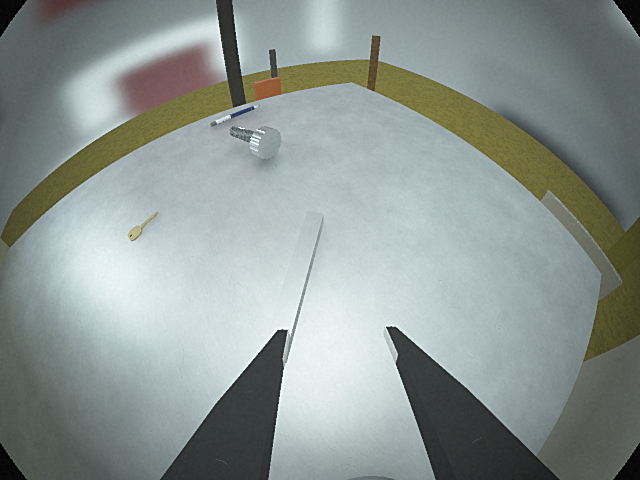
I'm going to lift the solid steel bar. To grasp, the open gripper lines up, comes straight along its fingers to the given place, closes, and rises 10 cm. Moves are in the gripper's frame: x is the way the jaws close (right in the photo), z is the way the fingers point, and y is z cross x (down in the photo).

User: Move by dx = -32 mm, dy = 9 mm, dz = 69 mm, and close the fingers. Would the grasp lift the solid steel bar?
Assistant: No.
